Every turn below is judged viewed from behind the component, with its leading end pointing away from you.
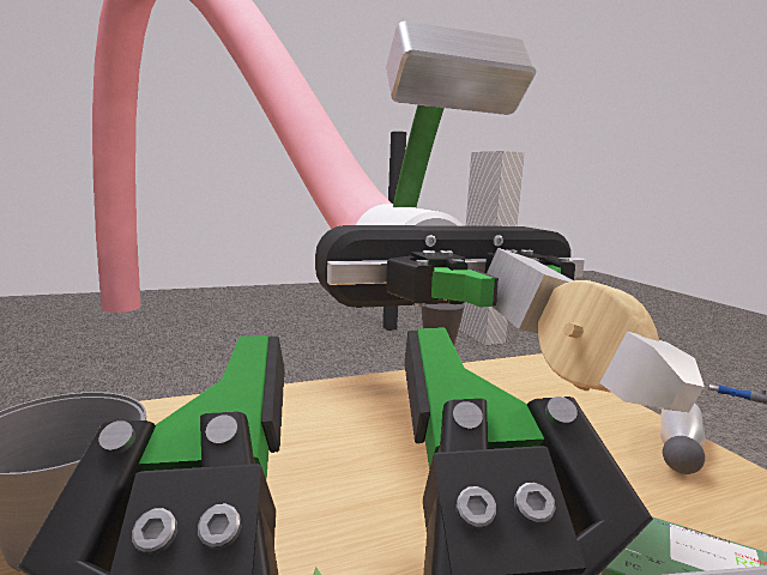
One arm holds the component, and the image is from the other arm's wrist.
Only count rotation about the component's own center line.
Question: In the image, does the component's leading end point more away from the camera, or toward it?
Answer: toward
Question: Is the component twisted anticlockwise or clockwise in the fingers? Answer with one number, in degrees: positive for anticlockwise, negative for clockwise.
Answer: +16
